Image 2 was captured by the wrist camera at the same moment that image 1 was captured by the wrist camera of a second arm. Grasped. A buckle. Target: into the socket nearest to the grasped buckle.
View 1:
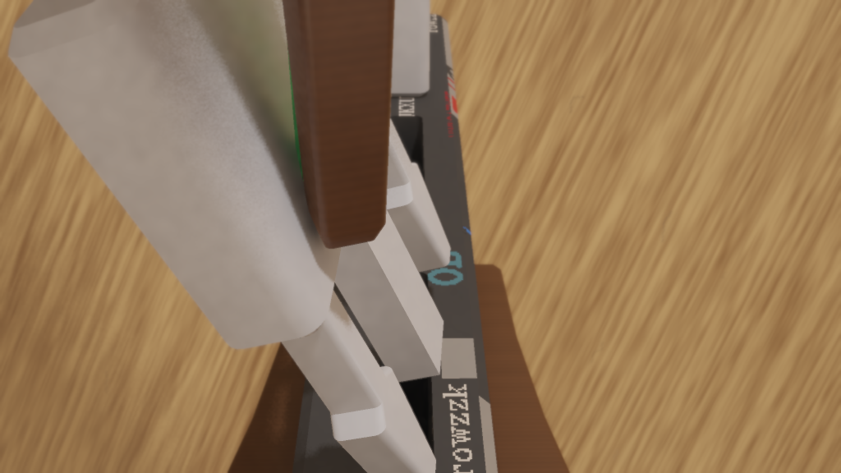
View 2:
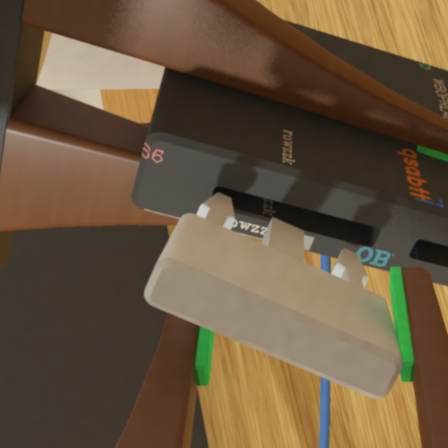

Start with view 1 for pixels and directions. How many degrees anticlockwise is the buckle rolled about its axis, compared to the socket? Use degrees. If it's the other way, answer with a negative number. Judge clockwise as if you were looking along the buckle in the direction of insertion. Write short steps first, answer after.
Across its leading end, its midline runs from (400, 358) to (443, 350)
Matched to the socket, that would run from (399, 360) to (443, 348)
So it's rolled about 6° clockwise
Answer: -6
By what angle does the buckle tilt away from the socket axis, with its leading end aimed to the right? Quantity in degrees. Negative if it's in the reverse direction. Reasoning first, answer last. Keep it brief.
Leading end at (421, 354)
30 mm back along its center line: (277, 93)
If it were straight, that would be at (423, 45)
The difference has a component of 144.5 px to the left
At about 13.77 px/mm, that's 144.5 / 13.77 = 10.5 mm
Its back end leans asin(10.5 / 30) = 20° that way, so its leading end points to the right
Answer: 20
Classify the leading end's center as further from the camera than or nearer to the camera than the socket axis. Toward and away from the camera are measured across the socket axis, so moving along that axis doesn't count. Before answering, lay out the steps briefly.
View 1: leading end at (421, 354), socket at (405, 370)
View 2: leading end at (283, 233), socket at (296, 217)
Let g be the gap along the axis, d the offset away from view 1's camera, and s the offset to the right in view 1
s ≈ 1.5 mm
In view 1 it looks 1.4 mm out along the axis: 0.74 g + 0.67 d - 0.01 s = 1.4
In view 2 it looks -2.3 mm across the axis (right is positive): 0.95 d - 0.31 s = -2.3
Solving: g = 3.7 mm, d = -1.9 mm
Answer: Nearer
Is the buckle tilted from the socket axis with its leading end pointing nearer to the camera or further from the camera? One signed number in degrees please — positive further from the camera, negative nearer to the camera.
8
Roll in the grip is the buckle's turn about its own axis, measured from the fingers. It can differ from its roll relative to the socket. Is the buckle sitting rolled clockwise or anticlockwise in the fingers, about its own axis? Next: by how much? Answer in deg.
Clockwise, 26 degrees
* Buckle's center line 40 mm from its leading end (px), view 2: (276, 315)
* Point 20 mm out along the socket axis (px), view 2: (296, 289)
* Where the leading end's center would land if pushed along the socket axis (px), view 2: (283, 221)
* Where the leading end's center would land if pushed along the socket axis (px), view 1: (421, 384)
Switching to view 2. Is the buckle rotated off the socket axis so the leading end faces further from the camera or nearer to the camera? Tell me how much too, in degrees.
Further, 22 degrees
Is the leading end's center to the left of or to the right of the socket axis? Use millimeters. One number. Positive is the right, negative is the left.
-2.3
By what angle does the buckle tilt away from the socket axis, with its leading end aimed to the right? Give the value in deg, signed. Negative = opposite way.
1
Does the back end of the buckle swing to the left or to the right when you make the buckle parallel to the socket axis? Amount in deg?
Right, 1 degree
